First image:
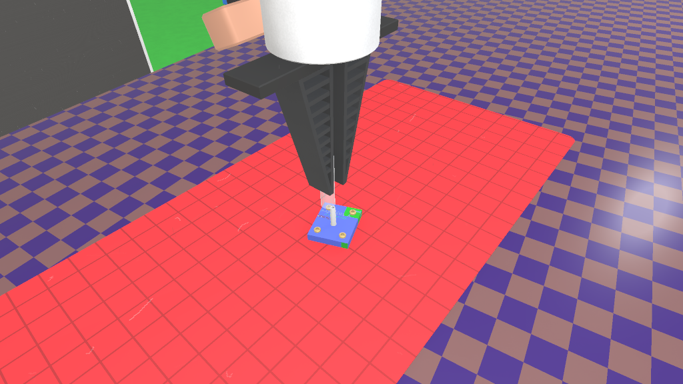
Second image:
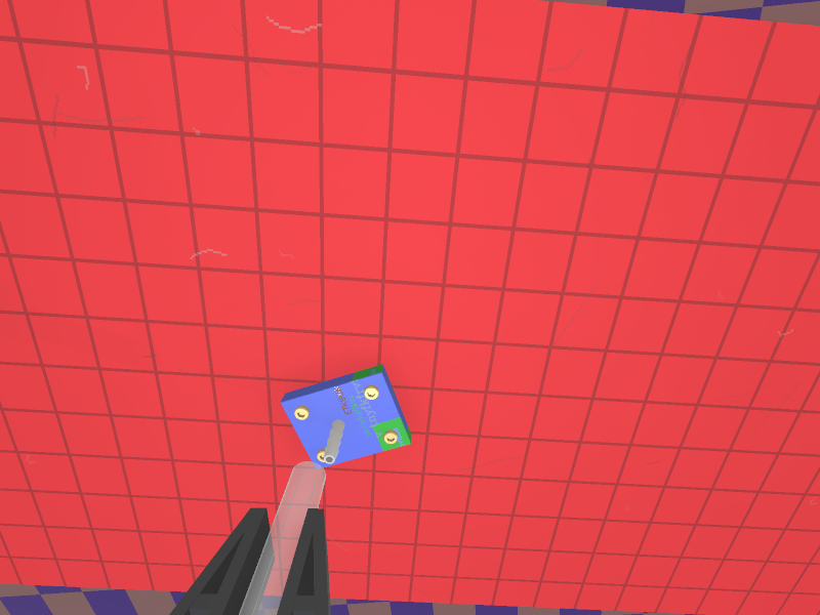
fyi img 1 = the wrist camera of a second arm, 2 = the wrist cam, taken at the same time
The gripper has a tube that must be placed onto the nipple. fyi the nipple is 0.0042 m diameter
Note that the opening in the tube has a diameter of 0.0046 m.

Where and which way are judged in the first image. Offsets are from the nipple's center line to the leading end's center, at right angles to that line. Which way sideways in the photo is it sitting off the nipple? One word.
left
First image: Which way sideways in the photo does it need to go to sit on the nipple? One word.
right
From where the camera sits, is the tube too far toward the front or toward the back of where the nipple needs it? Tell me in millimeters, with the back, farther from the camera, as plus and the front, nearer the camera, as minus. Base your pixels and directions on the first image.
-3.2 mm
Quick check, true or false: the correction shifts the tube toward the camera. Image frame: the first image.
False
